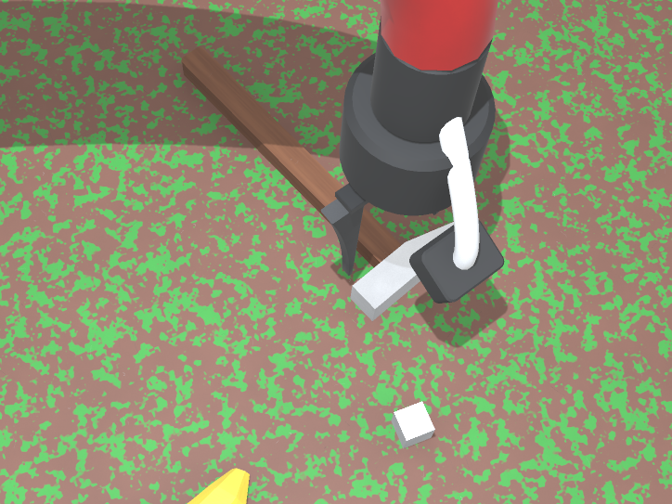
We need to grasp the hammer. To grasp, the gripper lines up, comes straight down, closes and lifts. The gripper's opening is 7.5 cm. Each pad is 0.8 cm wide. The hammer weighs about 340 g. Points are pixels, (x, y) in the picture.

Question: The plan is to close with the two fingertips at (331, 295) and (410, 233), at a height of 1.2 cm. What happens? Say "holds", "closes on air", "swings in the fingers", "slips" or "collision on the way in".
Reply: holds
